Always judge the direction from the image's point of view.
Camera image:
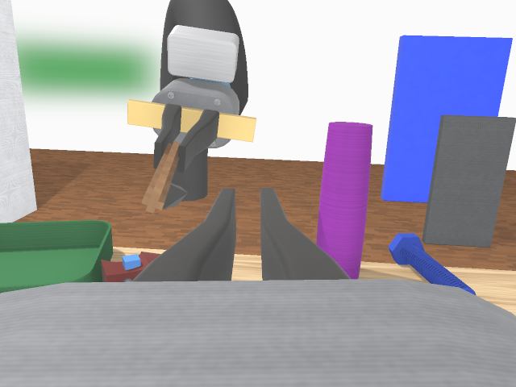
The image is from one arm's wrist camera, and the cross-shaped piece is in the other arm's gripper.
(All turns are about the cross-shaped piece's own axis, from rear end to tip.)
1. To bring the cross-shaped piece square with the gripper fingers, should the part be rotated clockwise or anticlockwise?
Anticlockwise
